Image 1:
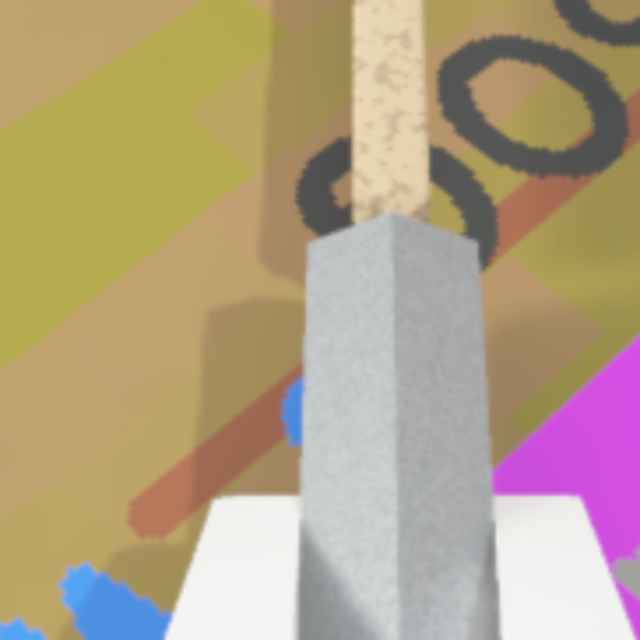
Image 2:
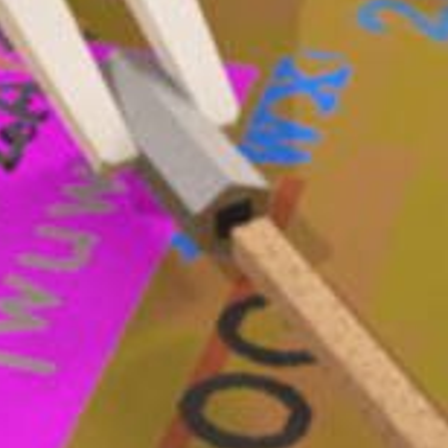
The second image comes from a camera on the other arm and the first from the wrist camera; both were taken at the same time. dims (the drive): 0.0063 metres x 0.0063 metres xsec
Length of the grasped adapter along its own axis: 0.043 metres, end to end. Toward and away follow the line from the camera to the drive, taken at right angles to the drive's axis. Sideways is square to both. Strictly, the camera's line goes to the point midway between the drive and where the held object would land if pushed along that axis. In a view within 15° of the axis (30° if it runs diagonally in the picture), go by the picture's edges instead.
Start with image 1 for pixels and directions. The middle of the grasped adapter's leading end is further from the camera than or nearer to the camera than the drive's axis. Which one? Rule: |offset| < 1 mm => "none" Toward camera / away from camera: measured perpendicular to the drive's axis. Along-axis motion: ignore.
none
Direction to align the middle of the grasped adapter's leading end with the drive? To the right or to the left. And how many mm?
0.0 mm
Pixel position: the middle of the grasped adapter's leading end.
[393, 270]
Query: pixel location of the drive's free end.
[392, 232]
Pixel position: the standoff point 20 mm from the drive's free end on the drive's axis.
[395, 448]
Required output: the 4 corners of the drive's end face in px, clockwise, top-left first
[360, 212], [423, 211], [423, 251], [361, 252]
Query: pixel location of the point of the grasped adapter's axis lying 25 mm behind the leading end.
[397, 561]
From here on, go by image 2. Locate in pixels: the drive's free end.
[245, 233]
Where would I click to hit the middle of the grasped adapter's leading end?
[234, 219]
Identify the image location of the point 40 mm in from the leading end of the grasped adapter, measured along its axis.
[127, 93]
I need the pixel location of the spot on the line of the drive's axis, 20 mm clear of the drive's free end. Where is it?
[188, 165]
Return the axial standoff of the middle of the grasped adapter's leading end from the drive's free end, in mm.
3.9 mm
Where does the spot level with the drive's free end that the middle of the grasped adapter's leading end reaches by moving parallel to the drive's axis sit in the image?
[245, 233]
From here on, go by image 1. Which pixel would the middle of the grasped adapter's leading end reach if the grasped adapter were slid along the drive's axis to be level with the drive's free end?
[392, 232]
